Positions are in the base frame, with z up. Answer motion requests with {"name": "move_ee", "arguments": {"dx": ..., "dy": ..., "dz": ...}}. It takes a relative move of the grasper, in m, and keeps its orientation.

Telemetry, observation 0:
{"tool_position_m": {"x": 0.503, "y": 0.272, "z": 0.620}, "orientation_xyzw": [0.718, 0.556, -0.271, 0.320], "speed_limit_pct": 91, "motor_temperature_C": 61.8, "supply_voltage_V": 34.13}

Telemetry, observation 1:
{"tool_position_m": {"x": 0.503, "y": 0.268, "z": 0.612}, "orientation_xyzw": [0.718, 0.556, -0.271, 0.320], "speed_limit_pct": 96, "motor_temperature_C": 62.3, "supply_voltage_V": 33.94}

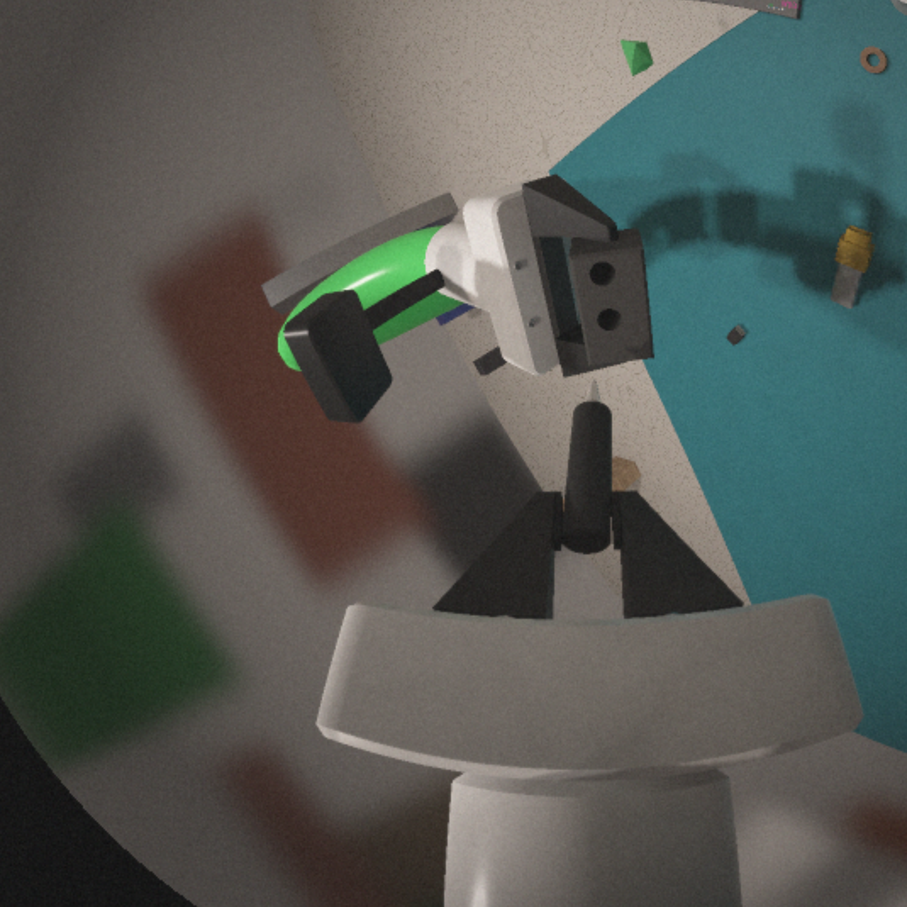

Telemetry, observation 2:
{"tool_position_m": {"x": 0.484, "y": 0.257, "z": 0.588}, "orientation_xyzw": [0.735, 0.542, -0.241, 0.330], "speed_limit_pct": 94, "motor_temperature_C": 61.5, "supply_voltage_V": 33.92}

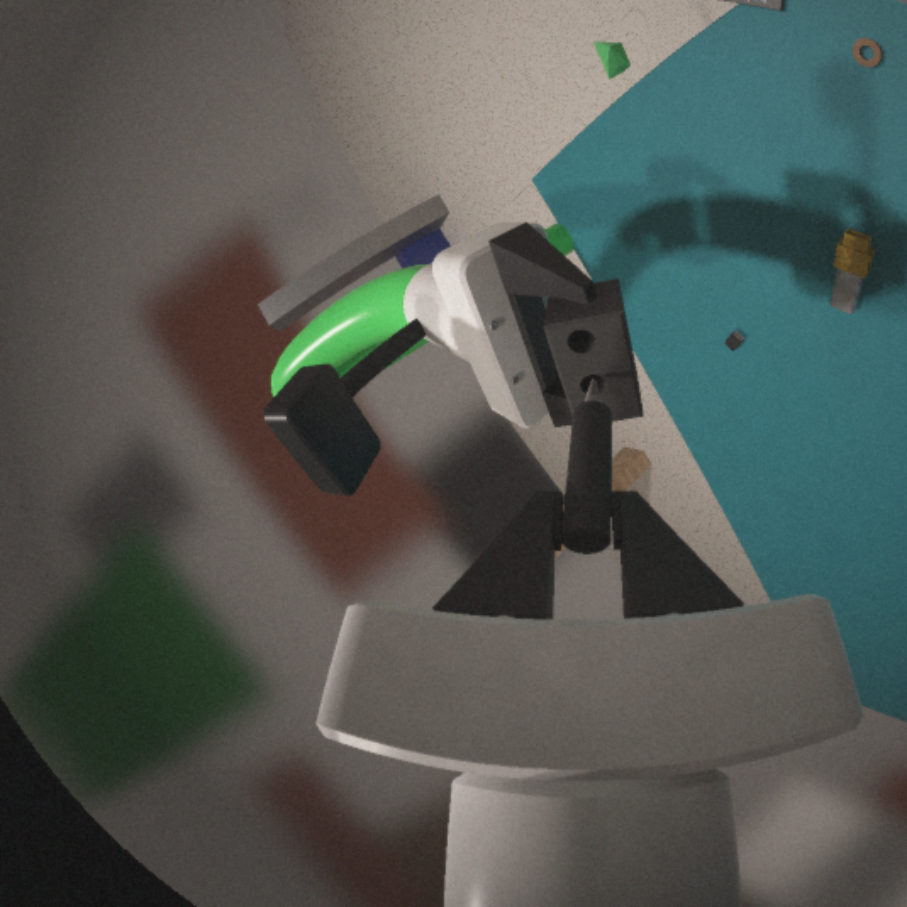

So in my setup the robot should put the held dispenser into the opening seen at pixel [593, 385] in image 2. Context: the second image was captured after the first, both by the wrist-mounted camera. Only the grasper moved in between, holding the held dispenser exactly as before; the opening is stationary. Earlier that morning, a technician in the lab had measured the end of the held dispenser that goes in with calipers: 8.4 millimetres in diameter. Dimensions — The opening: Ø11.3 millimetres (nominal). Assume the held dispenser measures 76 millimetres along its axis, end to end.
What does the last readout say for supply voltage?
33.92 V
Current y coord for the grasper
0.257 m
